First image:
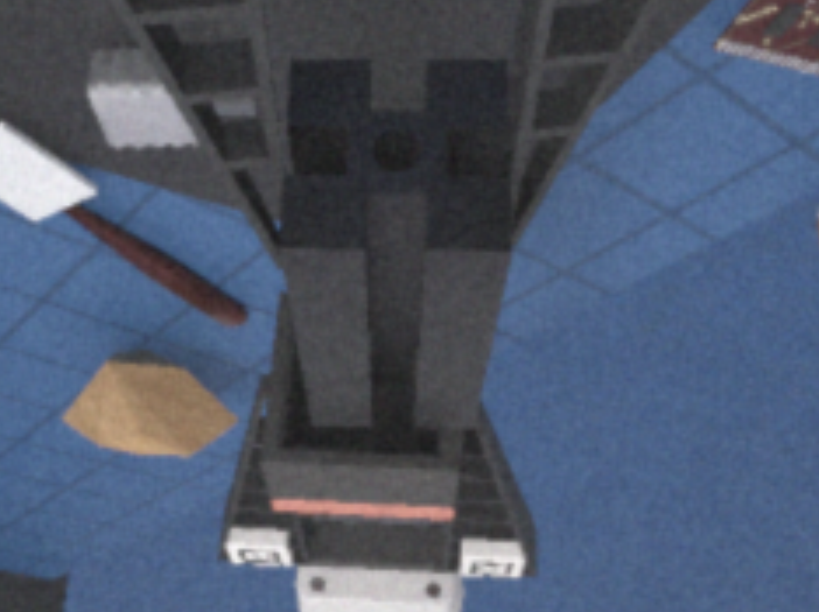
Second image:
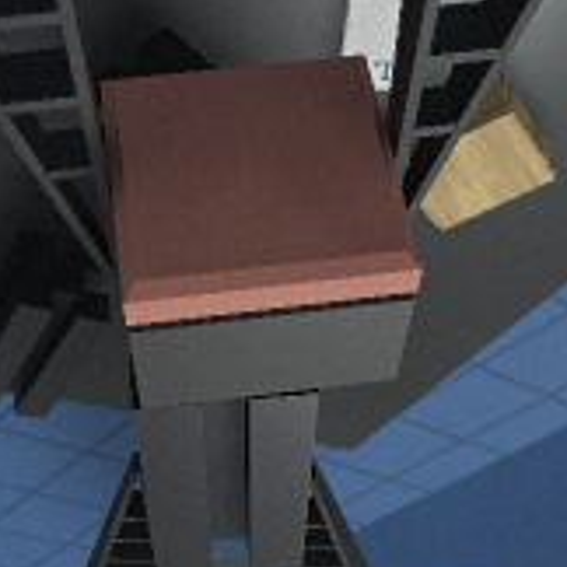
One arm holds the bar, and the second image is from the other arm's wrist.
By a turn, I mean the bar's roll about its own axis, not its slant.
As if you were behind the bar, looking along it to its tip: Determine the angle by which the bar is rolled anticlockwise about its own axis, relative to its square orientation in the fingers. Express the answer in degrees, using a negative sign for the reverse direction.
-8
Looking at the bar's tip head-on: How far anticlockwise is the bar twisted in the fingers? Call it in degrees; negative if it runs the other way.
8
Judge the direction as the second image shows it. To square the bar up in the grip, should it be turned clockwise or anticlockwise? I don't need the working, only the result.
Clockwise
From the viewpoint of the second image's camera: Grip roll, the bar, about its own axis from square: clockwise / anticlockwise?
Anticlockwise
